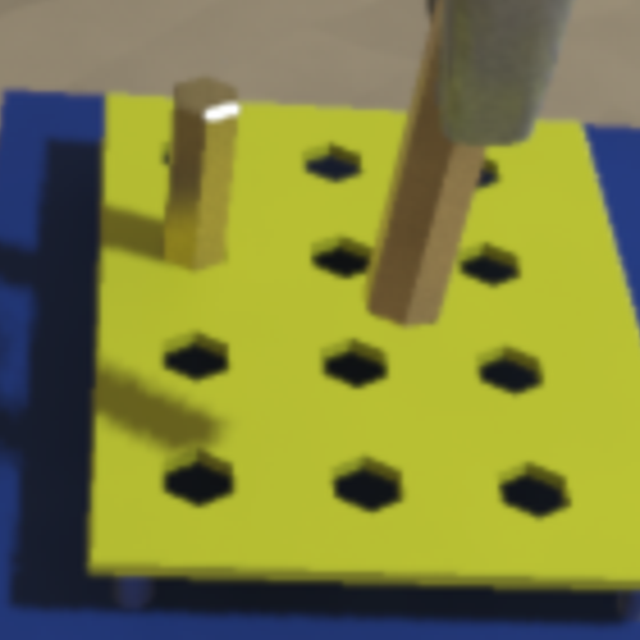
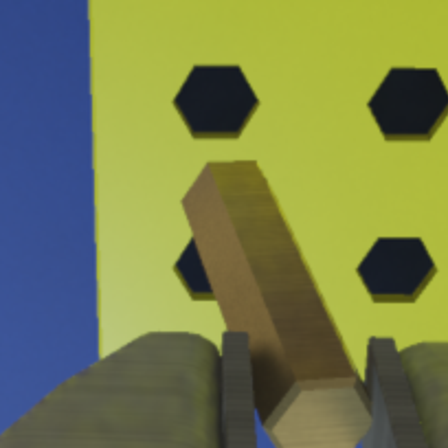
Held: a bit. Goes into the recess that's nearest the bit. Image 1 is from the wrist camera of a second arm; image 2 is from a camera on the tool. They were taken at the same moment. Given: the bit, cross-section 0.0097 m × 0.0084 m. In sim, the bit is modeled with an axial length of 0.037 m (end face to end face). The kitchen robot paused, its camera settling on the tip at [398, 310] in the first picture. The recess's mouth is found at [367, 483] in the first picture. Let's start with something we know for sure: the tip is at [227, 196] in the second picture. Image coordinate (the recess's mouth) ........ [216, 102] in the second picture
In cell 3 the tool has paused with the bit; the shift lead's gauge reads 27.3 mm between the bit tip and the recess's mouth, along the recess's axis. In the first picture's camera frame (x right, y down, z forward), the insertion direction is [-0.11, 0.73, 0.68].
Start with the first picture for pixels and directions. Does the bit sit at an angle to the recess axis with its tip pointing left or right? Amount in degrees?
4.0° left
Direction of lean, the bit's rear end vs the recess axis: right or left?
right
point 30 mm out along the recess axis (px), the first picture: [402, 297]
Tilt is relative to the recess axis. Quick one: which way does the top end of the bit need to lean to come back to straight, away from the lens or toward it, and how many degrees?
Toward the lens, 12.0°
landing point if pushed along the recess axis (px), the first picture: [367, 478]
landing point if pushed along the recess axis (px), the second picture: [224, 103]
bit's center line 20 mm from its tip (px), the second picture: [273, 306]
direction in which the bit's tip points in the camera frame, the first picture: [-0.21, 0.83, 0.51]
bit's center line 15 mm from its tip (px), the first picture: [430, 192]
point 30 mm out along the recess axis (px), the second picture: [218, 206]
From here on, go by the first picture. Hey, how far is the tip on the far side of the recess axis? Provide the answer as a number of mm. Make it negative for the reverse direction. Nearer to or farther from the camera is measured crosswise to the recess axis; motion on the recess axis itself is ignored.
1
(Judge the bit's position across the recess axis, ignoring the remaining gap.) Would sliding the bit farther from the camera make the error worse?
Yes
